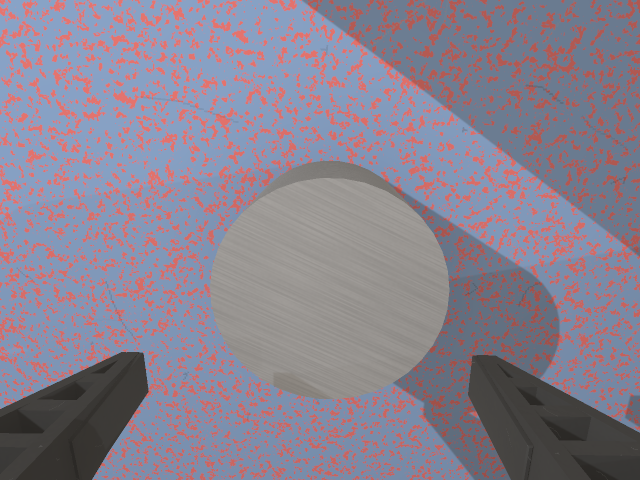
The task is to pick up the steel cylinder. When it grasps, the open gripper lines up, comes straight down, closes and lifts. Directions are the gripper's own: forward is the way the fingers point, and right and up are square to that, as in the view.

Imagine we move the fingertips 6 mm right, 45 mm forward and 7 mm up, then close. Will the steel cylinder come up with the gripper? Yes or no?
Yes

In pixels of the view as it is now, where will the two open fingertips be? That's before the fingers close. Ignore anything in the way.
(218, 274) and (444, 275)

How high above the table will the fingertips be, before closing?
30 mm

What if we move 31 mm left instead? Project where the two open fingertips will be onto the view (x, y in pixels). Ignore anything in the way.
(15, 370) and (334, 373)
